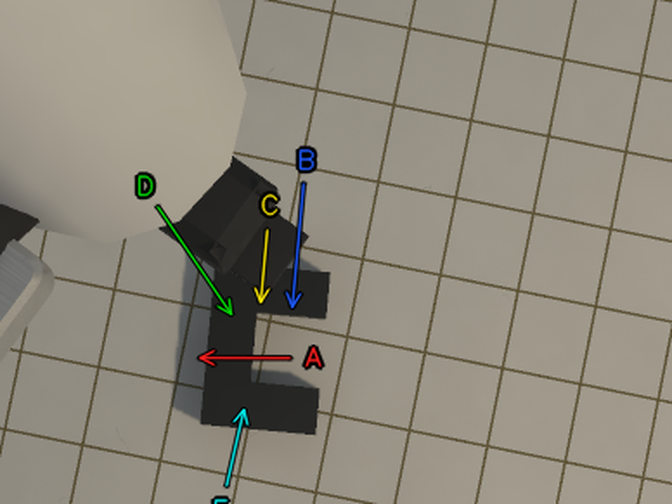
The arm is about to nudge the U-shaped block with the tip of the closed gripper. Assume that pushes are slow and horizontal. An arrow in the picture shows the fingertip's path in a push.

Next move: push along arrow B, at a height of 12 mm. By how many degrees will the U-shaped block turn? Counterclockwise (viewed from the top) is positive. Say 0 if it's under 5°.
-13
